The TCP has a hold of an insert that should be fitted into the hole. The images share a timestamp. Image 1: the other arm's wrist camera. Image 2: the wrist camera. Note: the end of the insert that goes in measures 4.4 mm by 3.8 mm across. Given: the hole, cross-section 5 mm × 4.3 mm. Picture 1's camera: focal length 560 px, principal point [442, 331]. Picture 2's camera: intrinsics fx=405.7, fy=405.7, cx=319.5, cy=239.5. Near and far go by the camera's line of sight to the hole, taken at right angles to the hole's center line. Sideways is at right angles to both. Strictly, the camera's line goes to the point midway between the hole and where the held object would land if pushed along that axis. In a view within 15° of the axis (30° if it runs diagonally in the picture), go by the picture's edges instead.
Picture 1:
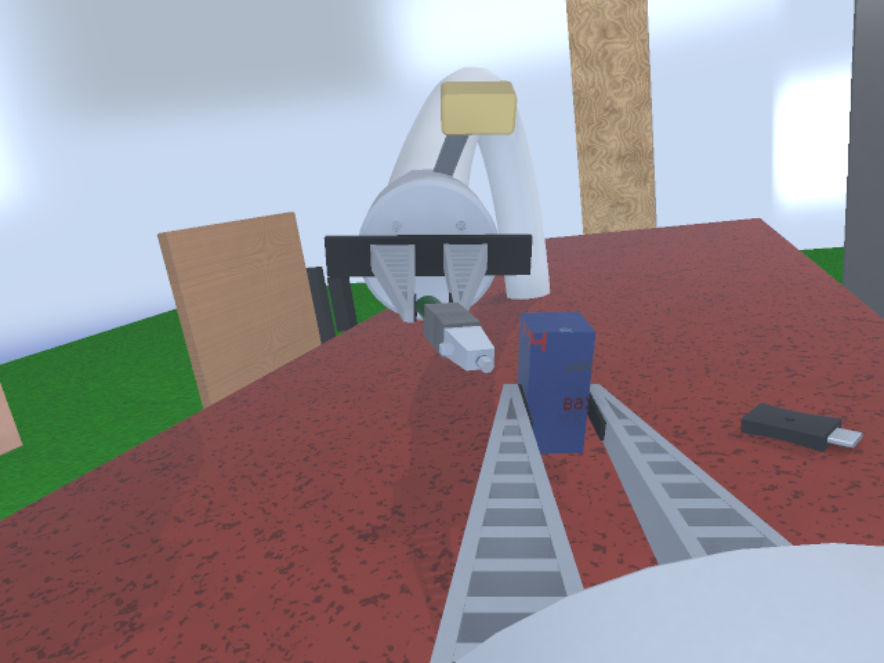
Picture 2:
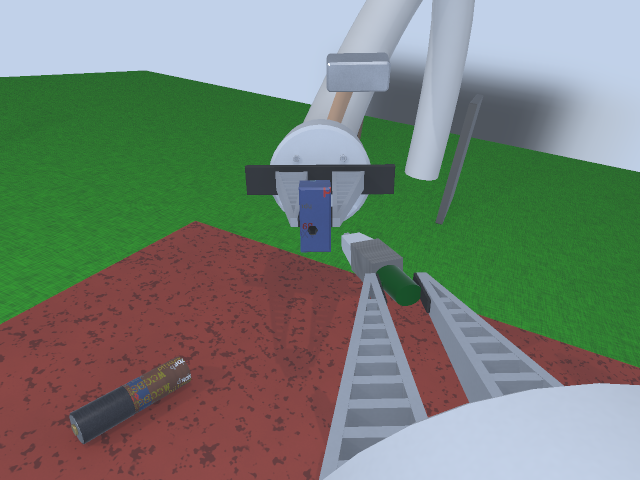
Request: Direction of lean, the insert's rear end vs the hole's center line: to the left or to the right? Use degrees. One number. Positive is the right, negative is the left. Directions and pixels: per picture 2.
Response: 16
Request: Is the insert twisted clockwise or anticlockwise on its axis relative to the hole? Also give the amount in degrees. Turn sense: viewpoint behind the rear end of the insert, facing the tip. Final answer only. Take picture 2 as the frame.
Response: Anticlockwise, 3°
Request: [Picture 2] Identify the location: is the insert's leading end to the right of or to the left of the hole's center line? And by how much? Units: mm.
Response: Right, 16.0 mm
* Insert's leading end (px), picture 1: [488, 367]
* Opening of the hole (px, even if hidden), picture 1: [549, 384]
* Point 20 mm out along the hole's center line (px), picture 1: [535, 356]
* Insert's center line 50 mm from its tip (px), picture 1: [435, 313]
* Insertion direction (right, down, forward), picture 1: [0.04, 0.35, -0.93]
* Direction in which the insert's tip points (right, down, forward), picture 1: [0.32, 0.34, -0.88]
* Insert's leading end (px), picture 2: [346, 236]
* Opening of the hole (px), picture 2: [312, 230]
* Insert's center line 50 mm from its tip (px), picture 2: [394, 281]
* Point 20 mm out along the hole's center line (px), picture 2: [312, 245]
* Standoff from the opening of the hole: 10.8 mm
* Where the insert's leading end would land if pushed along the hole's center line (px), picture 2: [344, 228]
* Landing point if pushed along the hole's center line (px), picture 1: [492, 383]
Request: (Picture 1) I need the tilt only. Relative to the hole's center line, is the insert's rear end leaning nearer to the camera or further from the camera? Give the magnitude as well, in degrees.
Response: Nearer, 7°
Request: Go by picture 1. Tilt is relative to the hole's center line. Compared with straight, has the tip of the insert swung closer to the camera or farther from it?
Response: farther
